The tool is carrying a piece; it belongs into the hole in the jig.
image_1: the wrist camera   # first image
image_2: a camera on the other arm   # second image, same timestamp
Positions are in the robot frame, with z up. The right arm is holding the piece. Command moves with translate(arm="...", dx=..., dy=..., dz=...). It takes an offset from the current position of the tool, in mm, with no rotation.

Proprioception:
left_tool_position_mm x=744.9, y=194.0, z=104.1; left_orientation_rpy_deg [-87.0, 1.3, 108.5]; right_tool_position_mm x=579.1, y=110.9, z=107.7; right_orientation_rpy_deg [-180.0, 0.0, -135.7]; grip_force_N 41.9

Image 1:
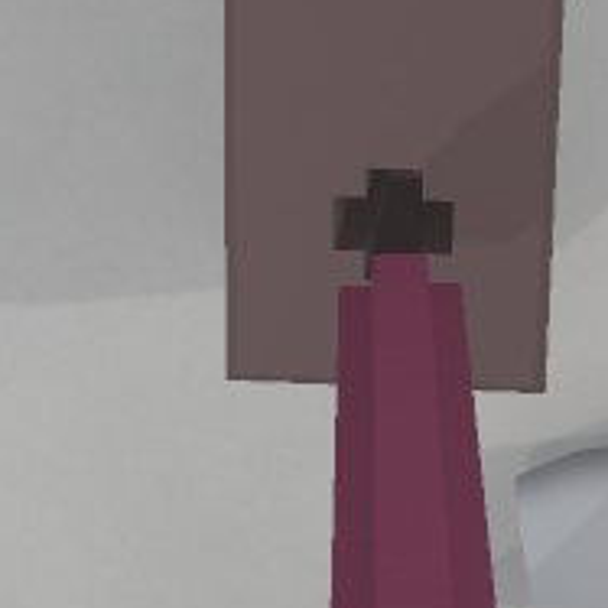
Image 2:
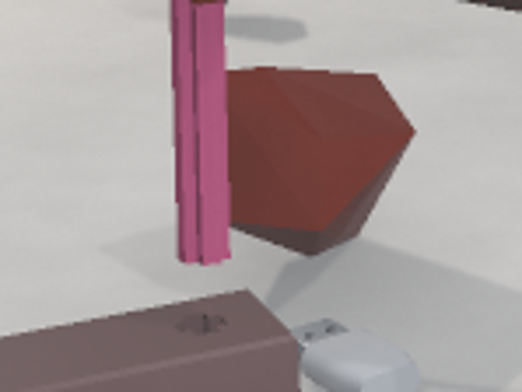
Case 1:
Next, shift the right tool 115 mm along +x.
translate(arm="right", dx=115.0, dy=0.0, dz=0.0)
